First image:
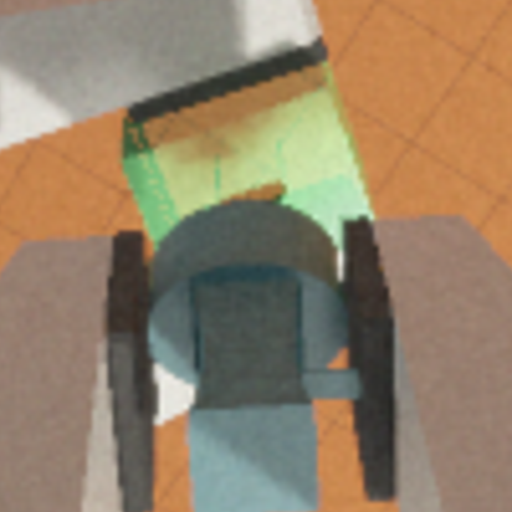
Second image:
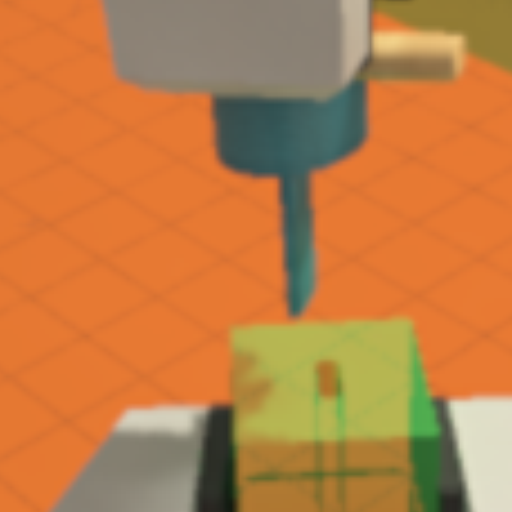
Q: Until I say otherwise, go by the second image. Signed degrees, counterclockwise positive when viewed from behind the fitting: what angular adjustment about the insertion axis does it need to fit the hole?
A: +16.4

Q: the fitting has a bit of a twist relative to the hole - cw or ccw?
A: cw

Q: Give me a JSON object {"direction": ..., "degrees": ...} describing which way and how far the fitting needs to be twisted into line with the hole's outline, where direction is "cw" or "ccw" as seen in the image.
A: {"direction": "ccw", "degrees": 16.4}

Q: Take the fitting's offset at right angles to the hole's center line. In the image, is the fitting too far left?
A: Yes

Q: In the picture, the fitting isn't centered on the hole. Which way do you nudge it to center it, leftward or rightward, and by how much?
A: Rightward, 1.9 mm

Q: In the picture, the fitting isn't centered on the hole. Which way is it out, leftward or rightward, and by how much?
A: Leftward, 1.9 mm
